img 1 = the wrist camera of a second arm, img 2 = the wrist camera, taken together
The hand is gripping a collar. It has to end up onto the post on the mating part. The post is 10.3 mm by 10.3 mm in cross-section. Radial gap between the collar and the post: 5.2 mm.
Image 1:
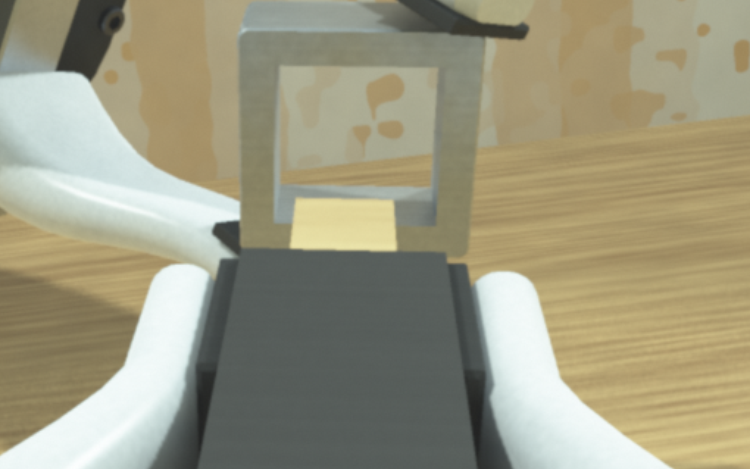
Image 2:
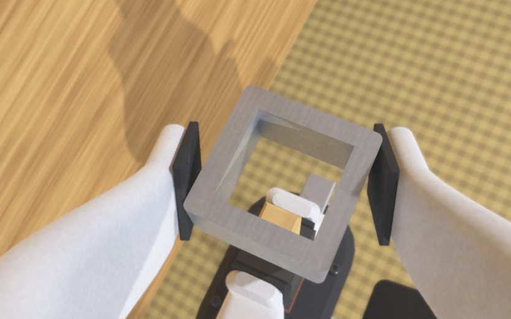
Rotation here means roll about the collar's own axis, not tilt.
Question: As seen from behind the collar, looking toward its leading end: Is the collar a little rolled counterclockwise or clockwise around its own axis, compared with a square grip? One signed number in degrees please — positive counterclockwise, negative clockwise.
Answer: -23
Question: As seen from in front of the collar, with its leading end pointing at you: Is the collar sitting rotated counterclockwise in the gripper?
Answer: yes
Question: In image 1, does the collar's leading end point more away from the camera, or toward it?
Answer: toward
